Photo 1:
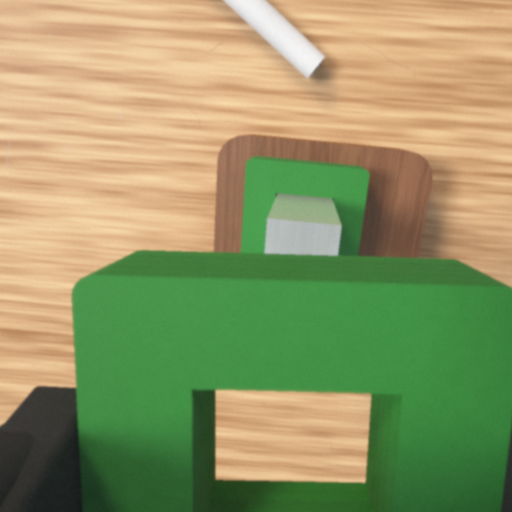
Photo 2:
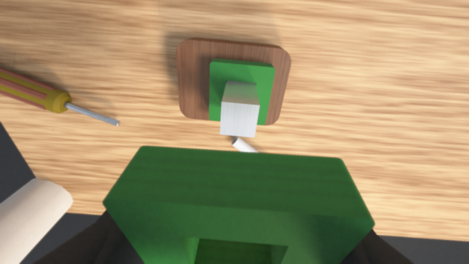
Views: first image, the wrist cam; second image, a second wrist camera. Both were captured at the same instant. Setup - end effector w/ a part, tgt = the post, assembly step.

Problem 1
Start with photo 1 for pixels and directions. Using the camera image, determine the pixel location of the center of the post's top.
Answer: [300, 257]
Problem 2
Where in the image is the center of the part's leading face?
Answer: [293, 411]
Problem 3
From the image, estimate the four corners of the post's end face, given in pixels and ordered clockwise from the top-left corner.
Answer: [267, 218], [341, 225], [332, 294], [261, 287]
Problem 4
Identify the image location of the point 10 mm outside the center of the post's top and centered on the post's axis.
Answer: [300, 269]
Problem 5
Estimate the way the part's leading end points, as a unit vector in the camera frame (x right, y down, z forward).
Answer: [-0.01, -0.15, 0.99]
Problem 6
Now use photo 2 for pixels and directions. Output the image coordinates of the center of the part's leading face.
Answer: [236, 208]
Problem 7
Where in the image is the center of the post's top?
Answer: [238, 120]
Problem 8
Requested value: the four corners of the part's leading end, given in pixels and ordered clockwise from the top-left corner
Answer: [136, 143], [346, 157], [298, 248], [173, 237]
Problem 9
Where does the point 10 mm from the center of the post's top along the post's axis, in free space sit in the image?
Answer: [238, 129]
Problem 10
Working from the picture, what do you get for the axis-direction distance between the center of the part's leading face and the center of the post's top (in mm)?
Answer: 59.4
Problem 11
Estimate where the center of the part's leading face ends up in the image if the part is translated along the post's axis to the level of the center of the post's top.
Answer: [239, 116]
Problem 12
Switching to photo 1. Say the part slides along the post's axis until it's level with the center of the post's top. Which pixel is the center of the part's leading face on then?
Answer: [299, 266]
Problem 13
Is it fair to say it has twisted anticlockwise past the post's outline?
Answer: Yes
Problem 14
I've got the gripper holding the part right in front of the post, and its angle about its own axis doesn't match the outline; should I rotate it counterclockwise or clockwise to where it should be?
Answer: Rotate it 3.5° clockwise.
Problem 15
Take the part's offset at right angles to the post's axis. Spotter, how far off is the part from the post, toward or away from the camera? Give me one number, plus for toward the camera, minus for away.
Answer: -2.8 mm
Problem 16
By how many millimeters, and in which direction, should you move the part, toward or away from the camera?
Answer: 2.8 mm toward the camera
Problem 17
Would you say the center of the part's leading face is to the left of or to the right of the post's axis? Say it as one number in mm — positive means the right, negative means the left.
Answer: -0.2
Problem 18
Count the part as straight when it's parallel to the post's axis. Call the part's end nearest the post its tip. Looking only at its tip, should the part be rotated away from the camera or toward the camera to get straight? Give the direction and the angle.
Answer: Toward the camera, 6.8°
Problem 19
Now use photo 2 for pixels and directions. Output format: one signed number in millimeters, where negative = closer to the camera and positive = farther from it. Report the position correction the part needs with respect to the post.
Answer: 2.7
